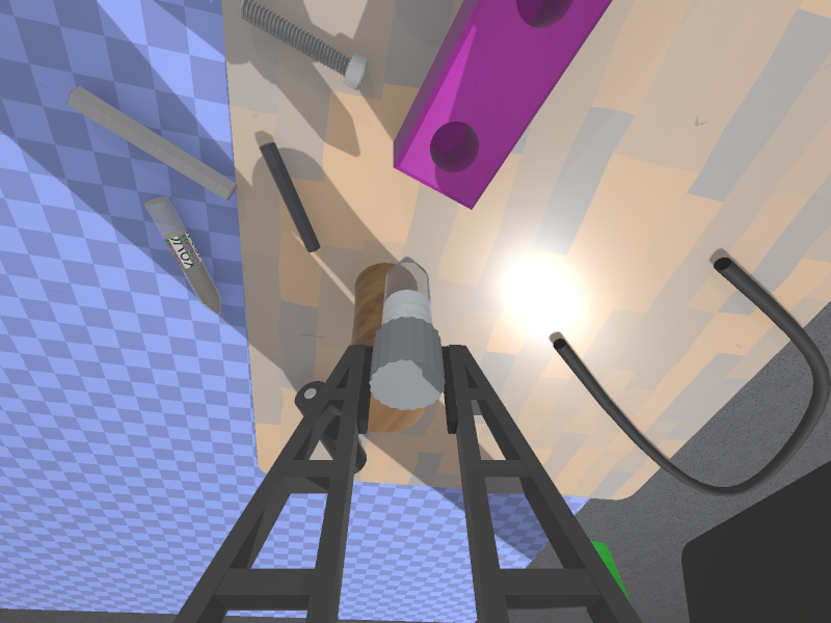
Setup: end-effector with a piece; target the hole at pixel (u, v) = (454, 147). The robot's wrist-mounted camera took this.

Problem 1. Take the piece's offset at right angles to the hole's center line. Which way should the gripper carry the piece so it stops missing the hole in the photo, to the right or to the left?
It should carry it to the right.
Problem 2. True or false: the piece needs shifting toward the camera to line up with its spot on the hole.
True
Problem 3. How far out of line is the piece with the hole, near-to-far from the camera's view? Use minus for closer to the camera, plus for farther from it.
+31 mm
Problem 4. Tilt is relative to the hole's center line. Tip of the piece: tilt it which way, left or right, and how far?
2° to the left
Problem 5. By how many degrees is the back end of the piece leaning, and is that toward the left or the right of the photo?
2°, toward the left.
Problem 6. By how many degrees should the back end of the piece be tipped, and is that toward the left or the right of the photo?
2°, toward the right.
